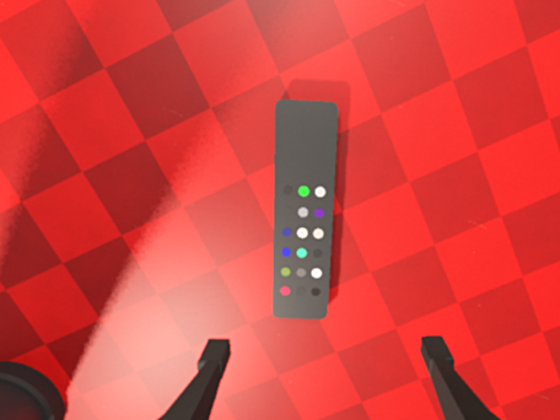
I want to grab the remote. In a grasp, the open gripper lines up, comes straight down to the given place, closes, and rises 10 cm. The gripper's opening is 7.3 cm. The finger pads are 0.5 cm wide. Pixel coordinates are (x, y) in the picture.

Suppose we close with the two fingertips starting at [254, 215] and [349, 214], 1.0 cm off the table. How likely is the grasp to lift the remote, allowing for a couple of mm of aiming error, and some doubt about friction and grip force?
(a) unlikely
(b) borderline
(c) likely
c
